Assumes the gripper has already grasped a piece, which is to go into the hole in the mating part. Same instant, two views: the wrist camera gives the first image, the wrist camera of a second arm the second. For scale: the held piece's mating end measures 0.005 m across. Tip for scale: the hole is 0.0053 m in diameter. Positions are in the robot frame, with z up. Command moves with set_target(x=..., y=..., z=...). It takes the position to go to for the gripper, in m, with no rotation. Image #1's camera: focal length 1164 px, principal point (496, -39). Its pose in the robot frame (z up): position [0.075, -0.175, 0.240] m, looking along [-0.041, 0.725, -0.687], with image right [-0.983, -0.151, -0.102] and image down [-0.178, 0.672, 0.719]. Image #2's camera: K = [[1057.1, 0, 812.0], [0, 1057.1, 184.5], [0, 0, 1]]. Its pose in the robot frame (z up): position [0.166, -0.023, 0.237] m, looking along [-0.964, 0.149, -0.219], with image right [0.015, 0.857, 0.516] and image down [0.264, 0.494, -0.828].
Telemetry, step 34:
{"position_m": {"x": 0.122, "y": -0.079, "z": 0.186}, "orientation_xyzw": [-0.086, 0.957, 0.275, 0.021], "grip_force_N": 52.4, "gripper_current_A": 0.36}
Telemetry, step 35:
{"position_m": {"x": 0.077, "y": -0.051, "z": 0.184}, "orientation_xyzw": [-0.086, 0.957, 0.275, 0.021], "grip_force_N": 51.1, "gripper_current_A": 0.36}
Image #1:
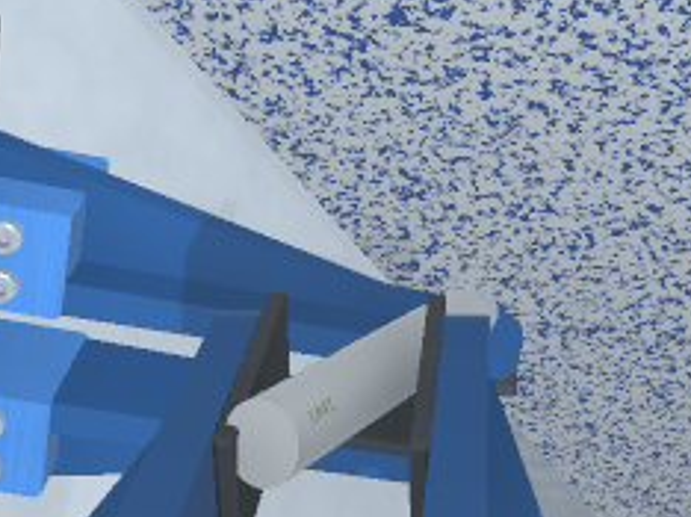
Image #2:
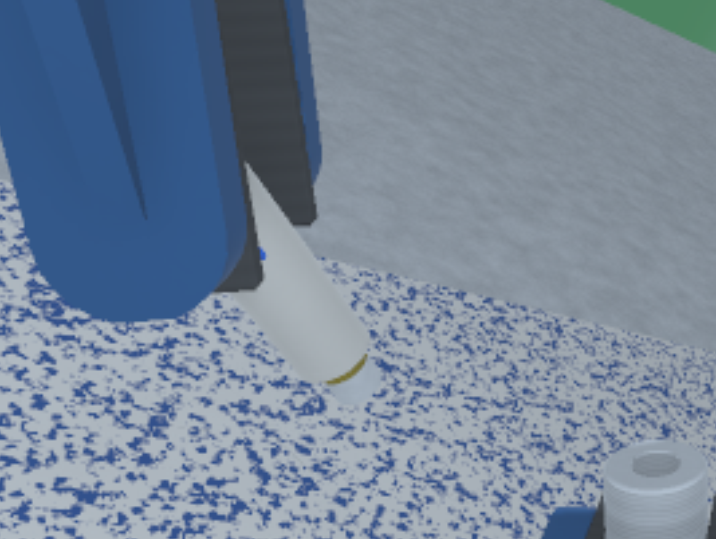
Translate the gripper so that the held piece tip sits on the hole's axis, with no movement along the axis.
set_target(x=0.076, y=-0.024, z=0.199)
